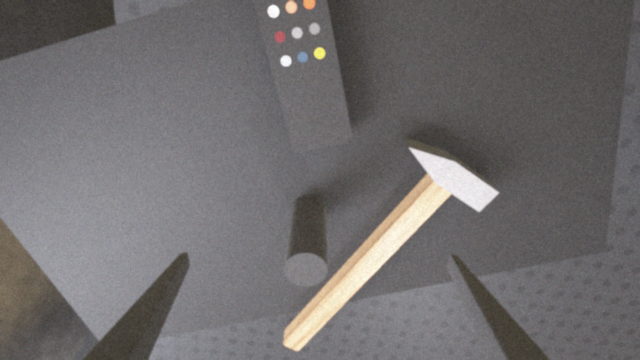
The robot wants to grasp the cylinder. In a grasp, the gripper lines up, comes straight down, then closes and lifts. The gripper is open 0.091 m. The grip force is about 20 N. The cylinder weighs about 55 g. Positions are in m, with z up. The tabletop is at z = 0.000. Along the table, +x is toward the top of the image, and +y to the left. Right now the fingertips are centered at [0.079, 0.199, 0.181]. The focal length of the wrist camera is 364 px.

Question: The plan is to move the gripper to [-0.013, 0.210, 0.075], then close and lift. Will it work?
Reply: Yes

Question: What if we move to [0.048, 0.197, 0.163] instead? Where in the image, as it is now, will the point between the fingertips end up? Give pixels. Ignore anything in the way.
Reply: [322, 289]

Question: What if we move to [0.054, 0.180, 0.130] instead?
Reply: [356, 233]
